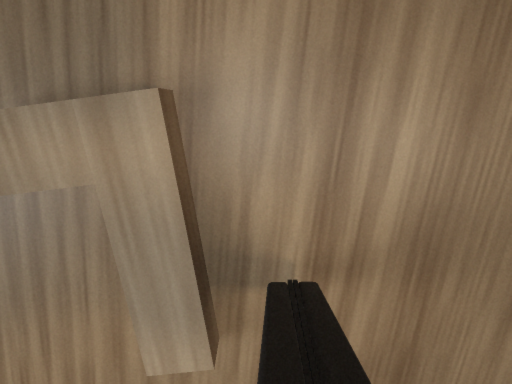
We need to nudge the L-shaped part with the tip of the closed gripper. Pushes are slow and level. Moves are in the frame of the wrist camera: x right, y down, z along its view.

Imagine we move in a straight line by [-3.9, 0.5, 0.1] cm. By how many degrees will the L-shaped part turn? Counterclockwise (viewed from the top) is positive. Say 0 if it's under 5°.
-22

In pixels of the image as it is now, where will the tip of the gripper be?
[163, 306]

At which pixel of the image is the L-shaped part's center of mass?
[135, 219]
